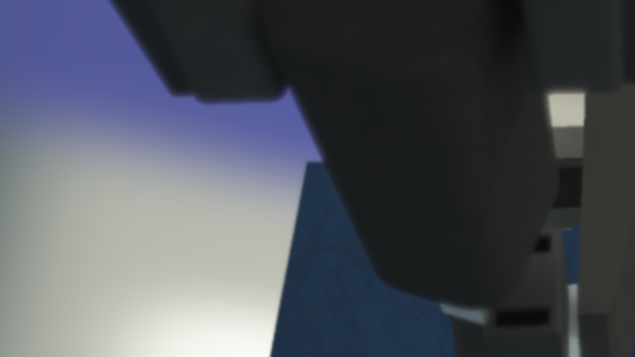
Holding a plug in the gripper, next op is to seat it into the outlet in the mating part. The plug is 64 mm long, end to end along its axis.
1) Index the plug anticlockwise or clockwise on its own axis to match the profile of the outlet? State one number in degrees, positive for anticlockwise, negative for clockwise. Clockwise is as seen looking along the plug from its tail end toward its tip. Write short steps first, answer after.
Across its tip, its midline runs from [462, 270] to [503, 282]
Matched to the outlet, that would run from [461, 277] to [505, 275]
So it's rolled about 20° clockwise
Answer: 20

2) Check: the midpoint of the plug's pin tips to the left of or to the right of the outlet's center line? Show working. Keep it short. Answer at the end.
Tip at [483, 276], outlet at [522, 279]
Gap along the axis ≈ 1.1 mm
Pushed straight in, it lands at [484, 281]
Its miss has a component of 37.9 px to the left
Scale that way ≈ 7.02 px/mm
Offset = 37.9 / 7.02 = 5.4 mm
Answer: Left

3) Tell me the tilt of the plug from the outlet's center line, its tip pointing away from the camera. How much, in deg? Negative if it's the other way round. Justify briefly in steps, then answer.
If it were straight, the plug would be seen about 37° from end-on
It's seen about 29° from end-on
Its tail end leans 37 - 29 = 8° nearer to the camera, so its tip points further from the camera
Answer: 8

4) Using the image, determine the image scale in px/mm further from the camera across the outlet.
5.7

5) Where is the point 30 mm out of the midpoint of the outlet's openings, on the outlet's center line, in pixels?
[495, 136]

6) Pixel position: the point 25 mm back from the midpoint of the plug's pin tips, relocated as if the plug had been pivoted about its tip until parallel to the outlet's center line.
[455, 159]

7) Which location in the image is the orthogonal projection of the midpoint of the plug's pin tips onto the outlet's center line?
[521, 275]
